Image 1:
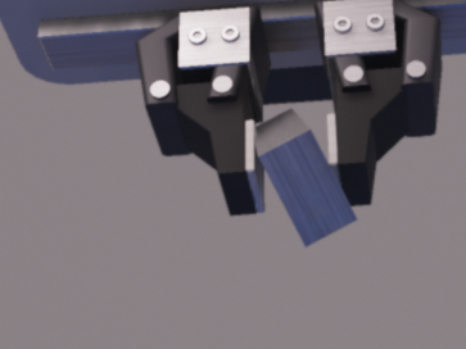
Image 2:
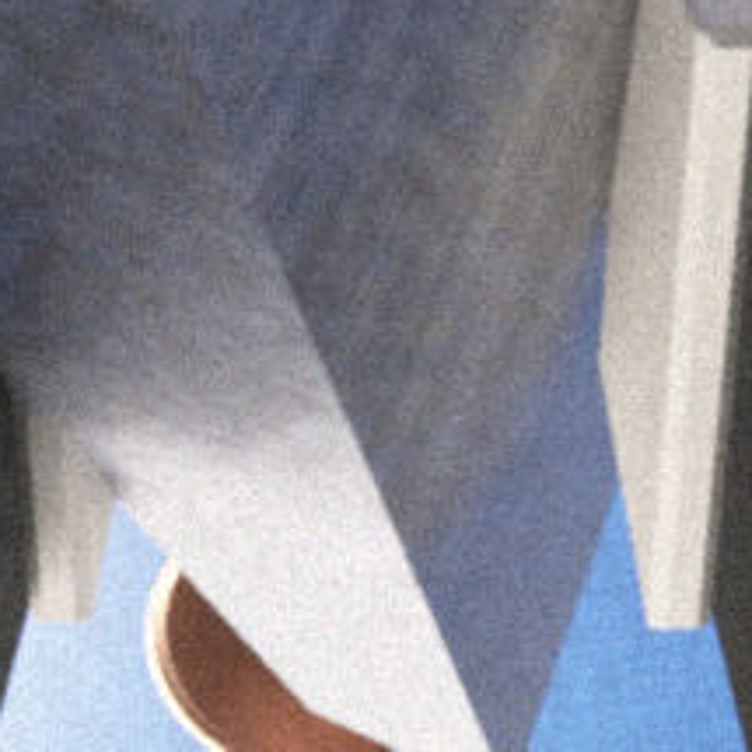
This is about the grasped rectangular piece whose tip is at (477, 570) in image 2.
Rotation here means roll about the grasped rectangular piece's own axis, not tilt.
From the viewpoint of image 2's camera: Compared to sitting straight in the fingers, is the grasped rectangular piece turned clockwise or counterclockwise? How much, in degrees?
clockwise, 23°
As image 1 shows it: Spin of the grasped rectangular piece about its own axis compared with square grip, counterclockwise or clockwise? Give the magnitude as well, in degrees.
counterclockwise, 23°
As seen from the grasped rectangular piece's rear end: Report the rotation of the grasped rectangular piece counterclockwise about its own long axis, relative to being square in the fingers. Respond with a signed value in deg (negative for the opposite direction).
-23
